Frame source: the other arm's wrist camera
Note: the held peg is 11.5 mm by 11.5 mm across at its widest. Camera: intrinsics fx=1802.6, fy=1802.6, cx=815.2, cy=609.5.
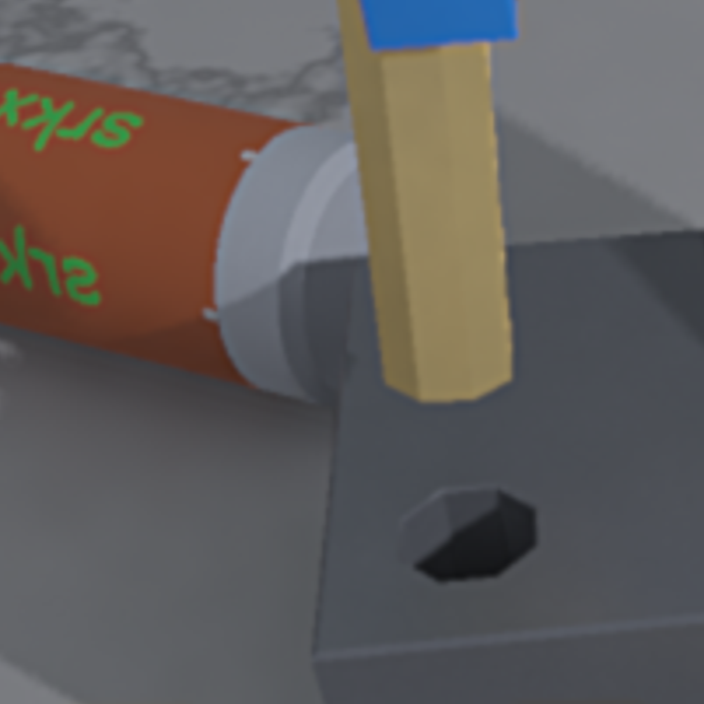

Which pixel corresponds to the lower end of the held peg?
(449, 367)
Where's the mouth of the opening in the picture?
(468, 532)
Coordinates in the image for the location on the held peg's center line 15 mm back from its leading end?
(434, 222)
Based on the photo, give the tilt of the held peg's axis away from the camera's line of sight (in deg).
59
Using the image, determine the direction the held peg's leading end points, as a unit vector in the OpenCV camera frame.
[-0.04, 0.78, 0.62]
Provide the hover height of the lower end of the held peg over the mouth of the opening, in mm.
11.1
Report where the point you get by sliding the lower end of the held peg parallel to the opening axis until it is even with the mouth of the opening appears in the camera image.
(467, 457)
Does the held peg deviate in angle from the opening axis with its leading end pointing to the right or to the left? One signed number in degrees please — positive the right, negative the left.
-5
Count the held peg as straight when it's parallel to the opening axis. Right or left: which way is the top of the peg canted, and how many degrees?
Right, 5 degrees
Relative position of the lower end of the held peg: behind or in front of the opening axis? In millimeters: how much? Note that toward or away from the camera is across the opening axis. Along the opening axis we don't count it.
10.9 mm behind
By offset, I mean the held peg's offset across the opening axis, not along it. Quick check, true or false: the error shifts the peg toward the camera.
False
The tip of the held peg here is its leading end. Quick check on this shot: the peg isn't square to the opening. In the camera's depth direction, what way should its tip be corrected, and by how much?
Away from the camera, 6°
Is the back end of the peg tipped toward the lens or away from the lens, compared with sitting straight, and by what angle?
Away from the lens, 6°
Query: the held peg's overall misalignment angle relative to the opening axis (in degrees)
7
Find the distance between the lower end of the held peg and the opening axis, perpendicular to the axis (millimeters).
11.0
